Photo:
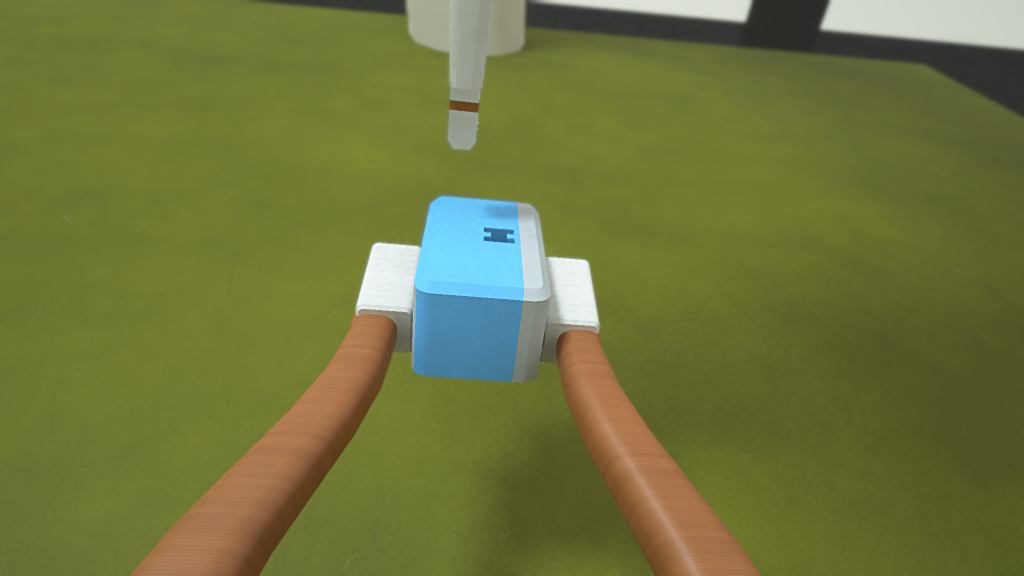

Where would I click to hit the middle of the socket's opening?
[499, 235]

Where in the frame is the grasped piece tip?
[461, 146]

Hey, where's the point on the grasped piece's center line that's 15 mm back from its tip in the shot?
[468, 48]

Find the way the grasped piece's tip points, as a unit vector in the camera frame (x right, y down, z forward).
[-0.11, 0.85, 0.51]

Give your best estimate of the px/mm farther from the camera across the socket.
2.7

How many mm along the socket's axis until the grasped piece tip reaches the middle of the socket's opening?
12.1 mm

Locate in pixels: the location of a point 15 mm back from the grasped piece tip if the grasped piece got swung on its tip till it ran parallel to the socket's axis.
[468, 48]

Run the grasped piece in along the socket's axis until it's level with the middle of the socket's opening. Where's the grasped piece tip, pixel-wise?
[457, 215]

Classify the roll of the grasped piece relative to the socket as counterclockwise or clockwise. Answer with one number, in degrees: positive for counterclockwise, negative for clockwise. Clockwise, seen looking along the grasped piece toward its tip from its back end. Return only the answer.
-2

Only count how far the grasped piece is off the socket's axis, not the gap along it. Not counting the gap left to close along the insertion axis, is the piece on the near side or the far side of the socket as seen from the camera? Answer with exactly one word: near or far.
far

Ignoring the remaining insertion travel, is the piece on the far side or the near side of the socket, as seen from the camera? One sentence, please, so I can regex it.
It is on the far side.
